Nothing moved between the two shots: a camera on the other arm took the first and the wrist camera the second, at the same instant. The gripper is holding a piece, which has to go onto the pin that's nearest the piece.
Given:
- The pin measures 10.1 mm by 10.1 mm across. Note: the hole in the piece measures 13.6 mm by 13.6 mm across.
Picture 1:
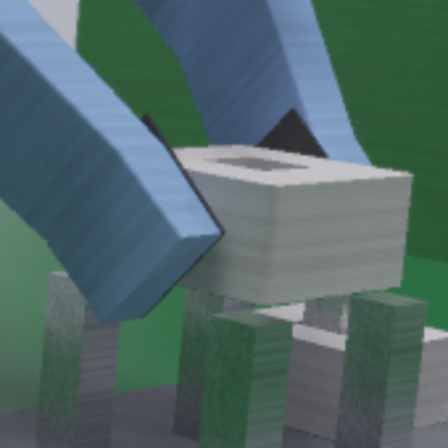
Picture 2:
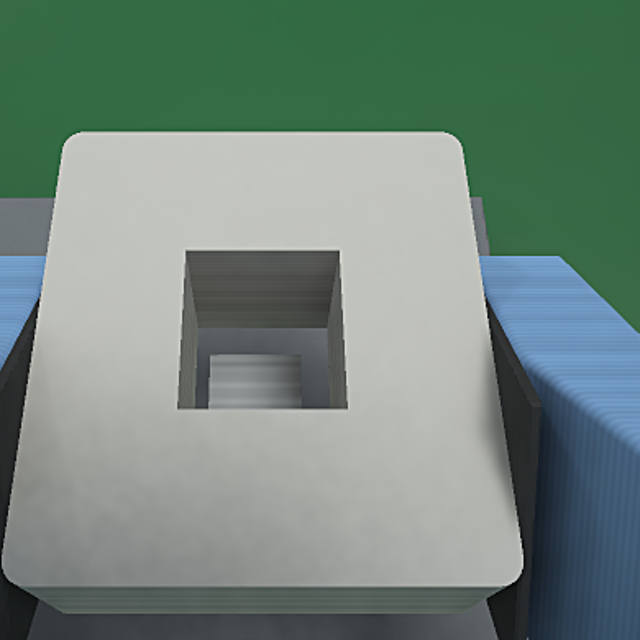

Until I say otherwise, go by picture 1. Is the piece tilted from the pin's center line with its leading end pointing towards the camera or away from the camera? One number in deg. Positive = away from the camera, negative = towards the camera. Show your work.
If it were straight, the piece would be seen about 80° from end-on
It's seen about 80° from end-on
Its top leans 80 - 80 = 0°
=> 0
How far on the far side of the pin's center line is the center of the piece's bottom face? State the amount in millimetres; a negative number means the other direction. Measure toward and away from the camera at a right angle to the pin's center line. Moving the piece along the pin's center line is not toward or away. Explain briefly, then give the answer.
Picture 1: leading end at [247, 275], pin at [252, 318]
Picture 2: leading end at [262, 394], pin at [255, 401]
Let g be the gap along the axis, d the offset away from picture 1's camera, and s the offset to the right in picture 1
s ≈ -1.6 mm
In picture 1 it looks 7.3 mm out along the axis: 0.98 g + 0.2 d = 7.3
In picture 2 it looks 0.8 mm across the axis (right is positive): -0.81 d - 0.59 s = 0.8
Solving: g = 7.4 mm, d = 0.2 mm
=> 0.2
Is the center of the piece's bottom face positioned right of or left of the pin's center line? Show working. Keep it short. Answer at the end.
Leading end at [247, 275], pin at [252, 318]
Gap along the axis ≈ 7.4 mm
Pushed straight on, it lands at [243, 317]
Its miss has a component of 9.2 px left
Scale that way ≈ 5.87 px/mm
Offset = 9.2 / 5.87 = 1.6 mm
=> left
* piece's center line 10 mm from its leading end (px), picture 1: [252, 218]
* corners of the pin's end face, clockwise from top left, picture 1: [210, 315], [248, 309], [293, 321], [256, 327]
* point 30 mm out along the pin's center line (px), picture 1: [268, 146]
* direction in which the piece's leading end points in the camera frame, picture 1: [-0.06, 0.98, 0.17]
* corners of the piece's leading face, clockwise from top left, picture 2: [94, 222], [430, 222], [476, 614], [48, 614]
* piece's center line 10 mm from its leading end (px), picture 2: [262, 362]
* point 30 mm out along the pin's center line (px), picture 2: [251, 296]
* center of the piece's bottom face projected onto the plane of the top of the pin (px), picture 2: [262, 414]
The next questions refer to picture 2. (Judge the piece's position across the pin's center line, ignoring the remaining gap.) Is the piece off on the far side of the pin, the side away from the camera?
No
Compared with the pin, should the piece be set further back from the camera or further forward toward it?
Further back
